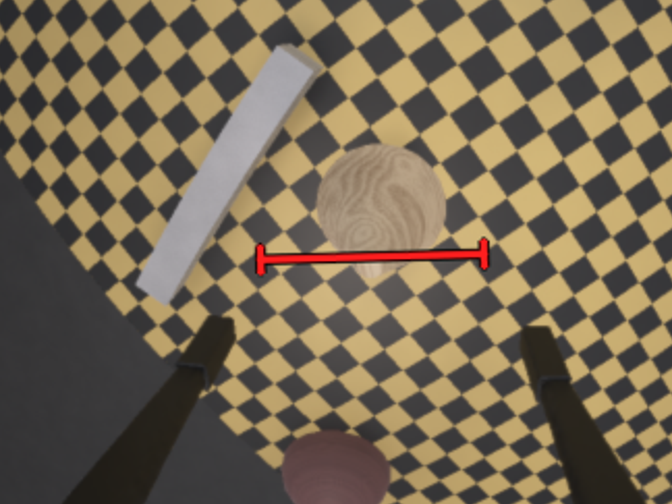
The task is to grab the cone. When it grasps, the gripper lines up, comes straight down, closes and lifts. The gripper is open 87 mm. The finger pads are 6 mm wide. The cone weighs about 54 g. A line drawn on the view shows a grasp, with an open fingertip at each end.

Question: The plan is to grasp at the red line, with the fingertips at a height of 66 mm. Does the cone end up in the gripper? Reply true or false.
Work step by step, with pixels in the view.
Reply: Open fingertips: [260, 259] and [484, 253]
Way in: clear.
The fingers overlap it by 5 mm from their tips.
Width at the pads: 13 mm
Once gripped, the pads press on it about 20° from head-on.
Weight: about 54 g
Center of mass: [378, 222], 1 mm horizontally from the middle of where it's gripped
The pads can hold that.
Answer: true
